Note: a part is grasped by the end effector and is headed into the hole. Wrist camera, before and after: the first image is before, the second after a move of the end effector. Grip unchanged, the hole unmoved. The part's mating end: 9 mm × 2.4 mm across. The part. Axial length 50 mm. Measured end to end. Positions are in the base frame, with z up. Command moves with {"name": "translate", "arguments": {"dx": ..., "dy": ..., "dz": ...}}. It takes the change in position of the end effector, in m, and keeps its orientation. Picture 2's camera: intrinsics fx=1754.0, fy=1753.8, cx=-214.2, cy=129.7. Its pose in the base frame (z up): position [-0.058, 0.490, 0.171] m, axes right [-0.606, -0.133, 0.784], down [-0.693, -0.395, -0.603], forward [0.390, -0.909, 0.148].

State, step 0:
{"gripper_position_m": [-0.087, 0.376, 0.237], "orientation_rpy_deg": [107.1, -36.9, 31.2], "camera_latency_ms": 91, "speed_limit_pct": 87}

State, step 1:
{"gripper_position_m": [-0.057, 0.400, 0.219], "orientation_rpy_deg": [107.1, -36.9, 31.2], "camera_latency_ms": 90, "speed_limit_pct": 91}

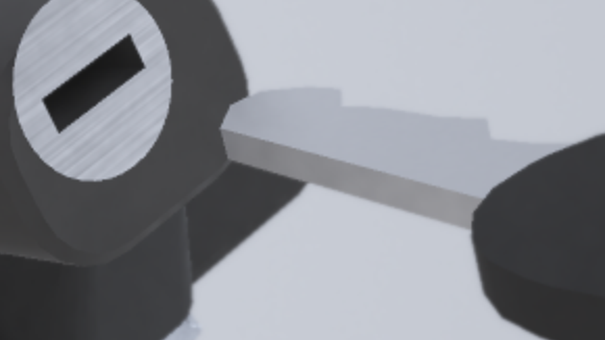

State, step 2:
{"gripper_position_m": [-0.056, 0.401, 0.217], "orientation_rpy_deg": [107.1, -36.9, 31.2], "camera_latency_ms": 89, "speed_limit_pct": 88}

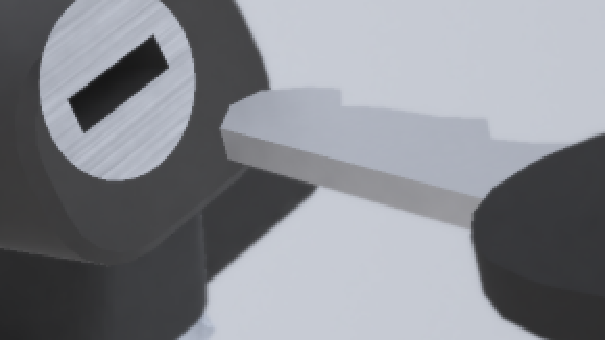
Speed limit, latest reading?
88%
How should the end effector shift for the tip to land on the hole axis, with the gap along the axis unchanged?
{"name": "translate", "arguments": {"dx": 0.003, "dy": 0.003, "dz": -0.001}}
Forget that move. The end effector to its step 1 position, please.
{"name": "translate", "arguments": {"dx": -0.001, "dy": -0.001, "dz": 0.002}}
